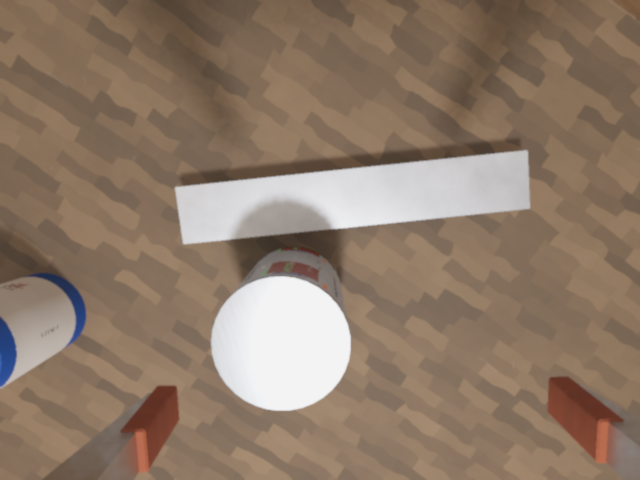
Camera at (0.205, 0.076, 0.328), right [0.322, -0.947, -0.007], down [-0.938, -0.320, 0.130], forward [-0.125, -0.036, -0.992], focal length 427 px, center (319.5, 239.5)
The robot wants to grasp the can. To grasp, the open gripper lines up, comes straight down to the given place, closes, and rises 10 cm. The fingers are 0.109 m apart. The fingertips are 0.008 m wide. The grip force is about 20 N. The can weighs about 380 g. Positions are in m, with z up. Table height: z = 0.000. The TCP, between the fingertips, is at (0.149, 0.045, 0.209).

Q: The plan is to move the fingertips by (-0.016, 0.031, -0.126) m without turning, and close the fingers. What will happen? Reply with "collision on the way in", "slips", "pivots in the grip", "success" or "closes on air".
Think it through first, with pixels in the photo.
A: Open fingertips: (192, 303) and (377, 298)
Their height above the table: 0.083 m
Way in: clear.
The fingers overlap it by 0.027 m from their tips.
Width at the pads: 0.069 m
Once gripped, the pads press on it about 20° from head-on.
Weight: about 380 g
Center of mass: (288, 313), 0.016 m horizontally from the middle of where it's gripped
The pads can hold that.
Answer: success
